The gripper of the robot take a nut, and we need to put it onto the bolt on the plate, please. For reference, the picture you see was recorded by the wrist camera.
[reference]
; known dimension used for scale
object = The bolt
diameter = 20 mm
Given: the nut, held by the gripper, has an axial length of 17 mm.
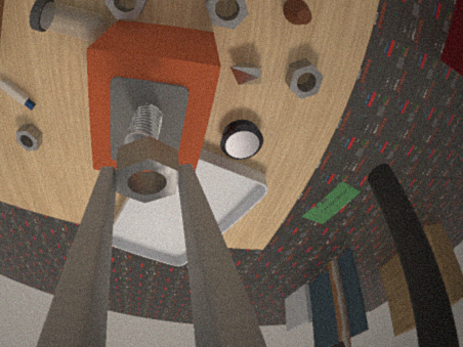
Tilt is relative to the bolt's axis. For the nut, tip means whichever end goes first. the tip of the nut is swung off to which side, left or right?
left

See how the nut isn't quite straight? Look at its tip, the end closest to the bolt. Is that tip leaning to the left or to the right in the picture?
Left

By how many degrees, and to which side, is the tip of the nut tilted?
11° to the left

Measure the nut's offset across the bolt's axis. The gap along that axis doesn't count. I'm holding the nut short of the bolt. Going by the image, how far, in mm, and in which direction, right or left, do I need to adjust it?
6.1 mm, left

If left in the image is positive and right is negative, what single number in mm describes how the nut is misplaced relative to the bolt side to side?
-6.1 mm

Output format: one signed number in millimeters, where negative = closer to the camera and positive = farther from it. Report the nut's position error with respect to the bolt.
-2.0

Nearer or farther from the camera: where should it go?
farther
